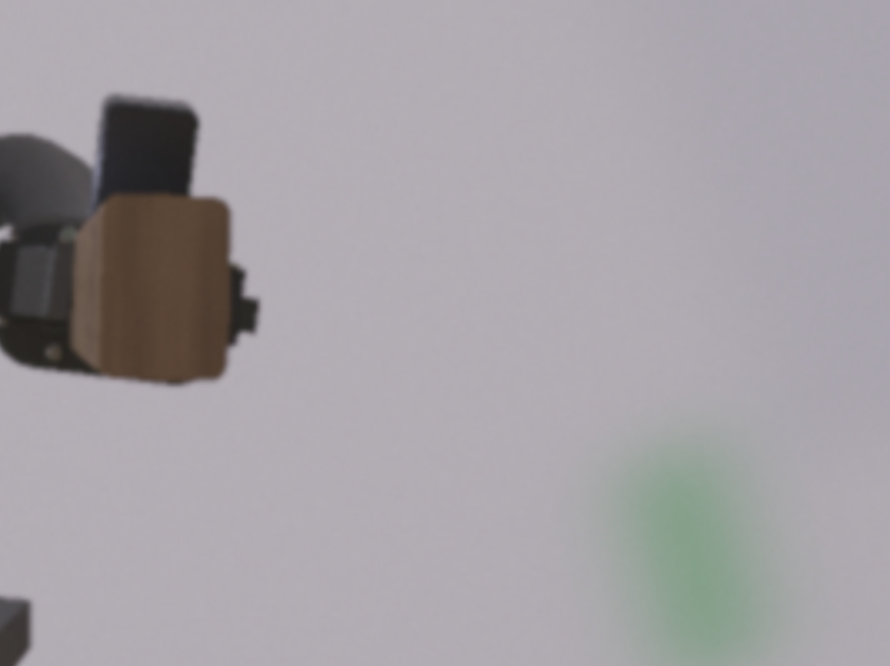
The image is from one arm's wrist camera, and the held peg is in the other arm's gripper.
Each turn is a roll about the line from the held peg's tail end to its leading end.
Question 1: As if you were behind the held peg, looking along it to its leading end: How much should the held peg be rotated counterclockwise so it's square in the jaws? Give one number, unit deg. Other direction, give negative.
6
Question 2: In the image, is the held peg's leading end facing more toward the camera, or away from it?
toward
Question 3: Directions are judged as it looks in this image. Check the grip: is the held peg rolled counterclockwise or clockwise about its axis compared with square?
counterclockwise
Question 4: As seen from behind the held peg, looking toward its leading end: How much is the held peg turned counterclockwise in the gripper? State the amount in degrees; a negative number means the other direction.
-6
